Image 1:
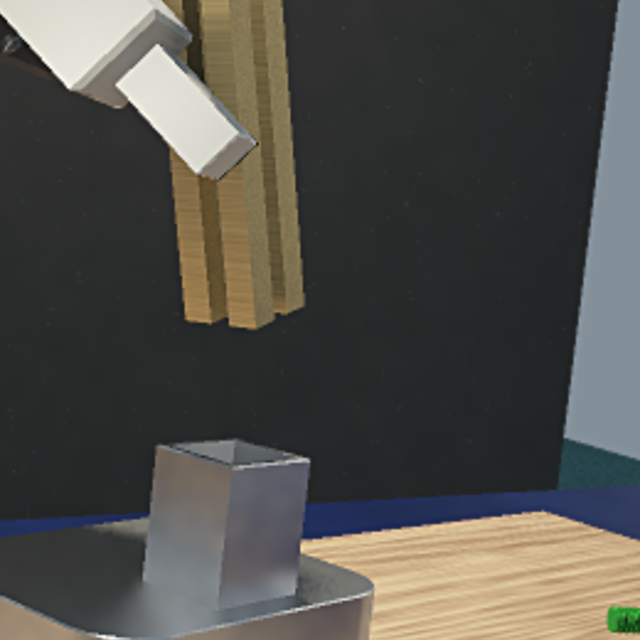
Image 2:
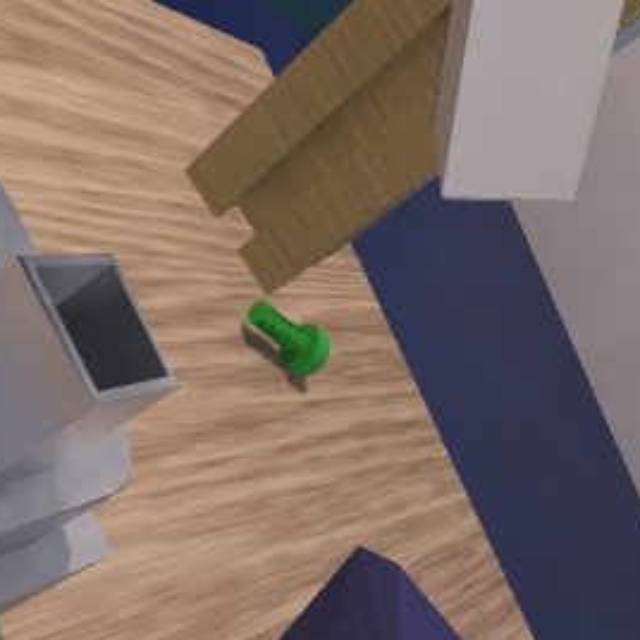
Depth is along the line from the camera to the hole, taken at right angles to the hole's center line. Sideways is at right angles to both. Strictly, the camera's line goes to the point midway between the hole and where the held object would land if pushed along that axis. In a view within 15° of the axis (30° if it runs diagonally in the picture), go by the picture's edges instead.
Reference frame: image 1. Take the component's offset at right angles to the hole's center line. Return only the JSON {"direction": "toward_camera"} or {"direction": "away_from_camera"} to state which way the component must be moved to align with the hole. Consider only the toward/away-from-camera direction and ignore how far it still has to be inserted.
{"direction": "away_from_camera"}
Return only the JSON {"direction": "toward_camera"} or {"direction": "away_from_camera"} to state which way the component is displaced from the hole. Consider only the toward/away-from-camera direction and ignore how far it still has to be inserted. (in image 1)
{"direction": "toward_camera"}
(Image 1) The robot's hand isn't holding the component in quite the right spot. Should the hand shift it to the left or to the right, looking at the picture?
It should shift it to the right.
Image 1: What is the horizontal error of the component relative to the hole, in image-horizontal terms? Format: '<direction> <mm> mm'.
left 1 mm
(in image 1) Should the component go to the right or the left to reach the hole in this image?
The right
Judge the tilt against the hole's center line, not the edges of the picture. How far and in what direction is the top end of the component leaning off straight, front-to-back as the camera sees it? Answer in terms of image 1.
10.5° toward the camera
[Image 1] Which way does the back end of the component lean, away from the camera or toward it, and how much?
Toward the camera, 10.5 degrees.
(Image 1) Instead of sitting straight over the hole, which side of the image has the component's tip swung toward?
Right
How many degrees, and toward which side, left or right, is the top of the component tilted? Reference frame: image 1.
10.5 degrees, left
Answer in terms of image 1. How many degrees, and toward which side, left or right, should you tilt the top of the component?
10.5 degrees, right
